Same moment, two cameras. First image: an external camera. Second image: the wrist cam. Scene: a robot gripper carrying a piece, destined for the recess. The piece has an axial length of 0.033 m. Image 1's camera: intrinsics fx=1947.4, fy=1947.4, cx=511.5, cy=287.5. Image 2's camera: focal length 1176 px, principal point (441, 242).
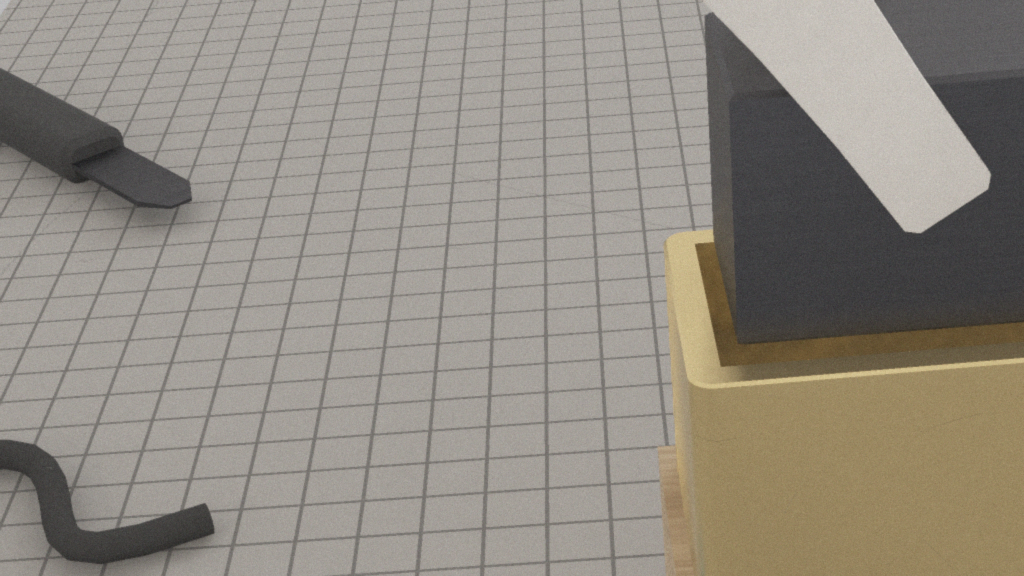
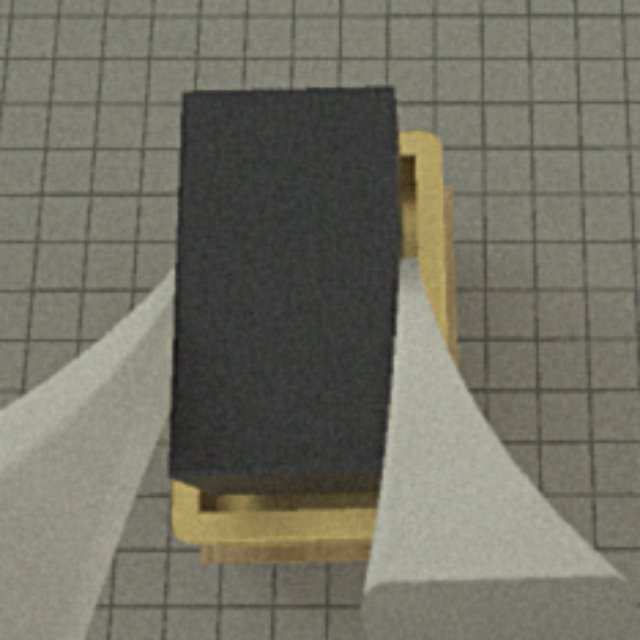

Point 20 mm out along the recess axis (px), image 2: (296, 296)
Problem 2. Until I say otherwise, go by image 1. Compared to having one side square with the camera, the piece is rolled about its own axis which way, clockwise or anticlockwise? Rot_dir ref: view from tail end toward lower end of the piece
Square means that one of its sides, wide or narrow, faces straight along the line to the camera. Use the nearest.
Anticlockwise
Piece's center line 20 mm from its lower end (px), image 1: (924, 134)
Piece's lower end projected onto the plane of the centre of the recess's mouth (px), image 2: (313, 327)
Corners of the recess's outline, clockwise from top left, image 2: (208, 158), (415, 153), (423, 507), (198, 513)
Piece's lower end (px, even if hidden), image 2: (313, 325)
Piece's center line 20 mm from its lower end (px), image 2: (298, 295)
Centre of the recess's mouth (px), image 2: (311, 326)
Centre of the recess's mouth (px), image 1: (922, 283)
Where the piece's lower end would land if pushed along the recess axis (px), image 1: (921, 284)
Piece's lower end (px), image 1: (922, 277)
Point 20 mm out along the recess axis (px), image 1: (924, 141)
